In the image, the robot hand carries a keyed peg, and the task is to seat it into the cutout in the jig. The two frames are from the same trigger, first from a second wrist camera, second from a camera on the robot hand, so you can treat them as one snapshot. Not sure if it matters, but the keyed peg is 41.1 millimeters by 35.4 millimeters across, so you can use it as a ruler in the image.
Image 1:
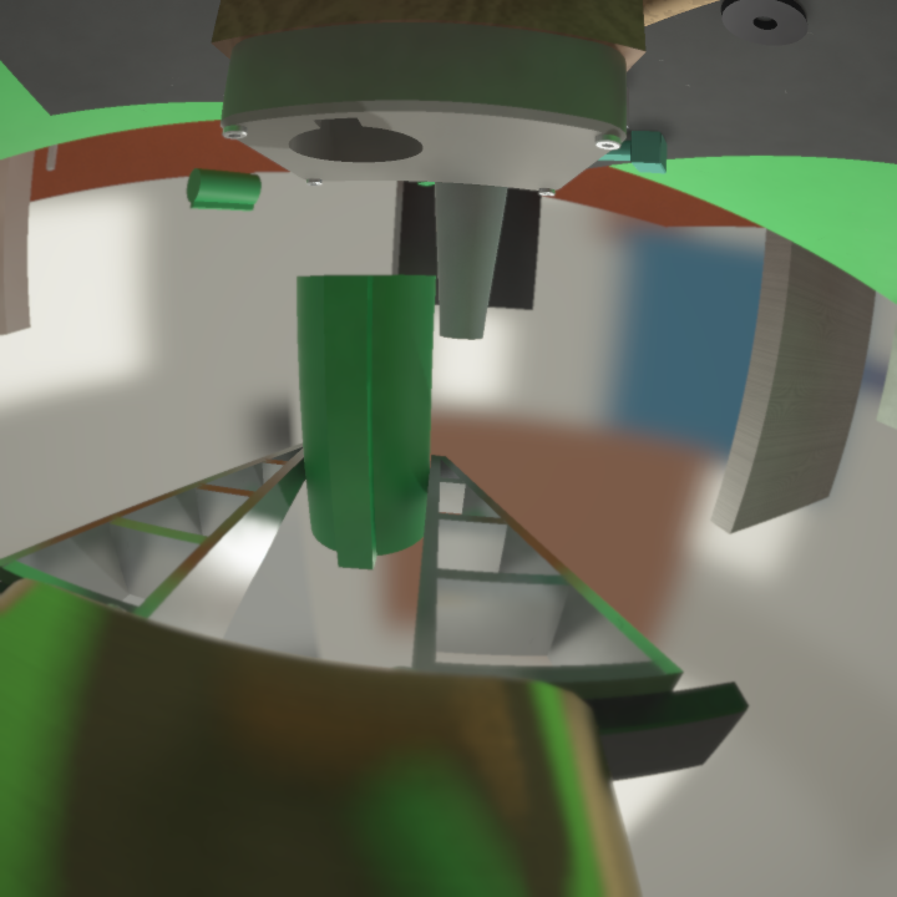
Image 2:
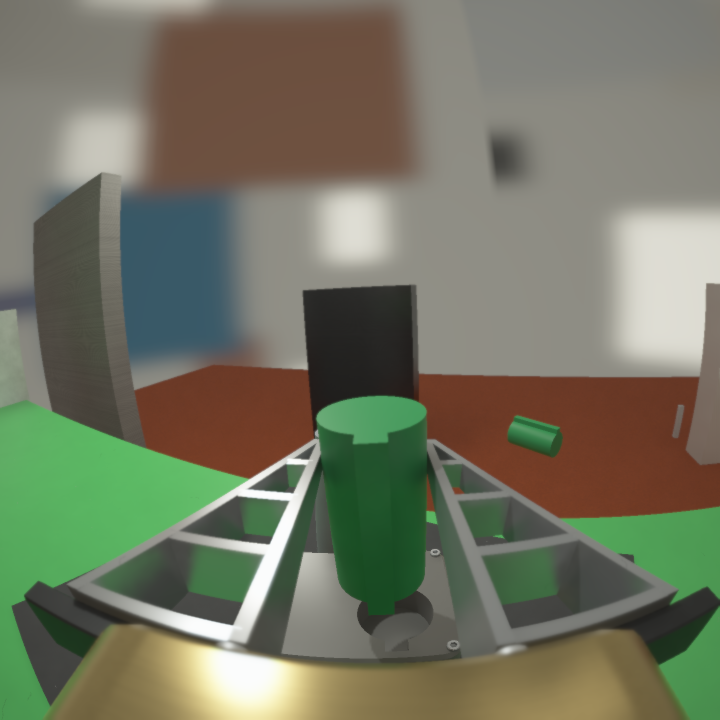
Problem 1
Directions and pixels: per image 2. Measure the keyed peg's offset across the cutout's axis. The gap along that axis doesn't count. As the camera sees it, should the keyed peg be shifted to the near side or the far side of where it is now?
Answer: the far side
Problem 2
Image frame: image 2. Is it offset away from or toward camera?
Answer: Toward
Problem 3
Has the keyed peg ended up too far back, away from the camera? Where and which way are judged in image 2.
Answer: No
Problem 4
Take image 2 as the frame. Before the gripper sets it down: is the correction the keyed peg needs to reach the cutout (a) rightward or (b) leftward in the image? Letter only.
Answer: a
